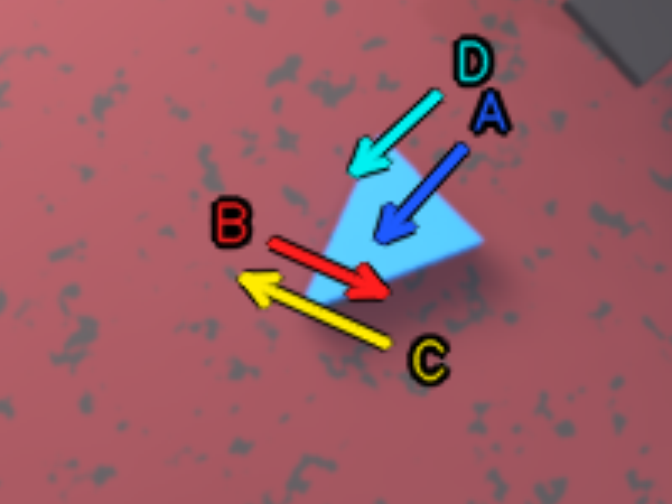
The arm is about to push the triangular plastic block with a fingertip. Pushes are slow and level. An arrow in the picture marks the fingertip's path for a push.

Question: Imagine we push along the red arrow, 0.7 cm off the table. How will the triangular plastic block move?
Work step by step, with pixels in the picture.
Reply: The push goes from (273, 243) to (381, 292).
In the picture, it goes mostly right.
The center of mass is at (387, 231).
The push's line passes below the center of mass.
Pushing right, below the center of mass, turns it counterclockwise.
Answer: It slides, and turns counterclockwise by about 55° (seen from above).
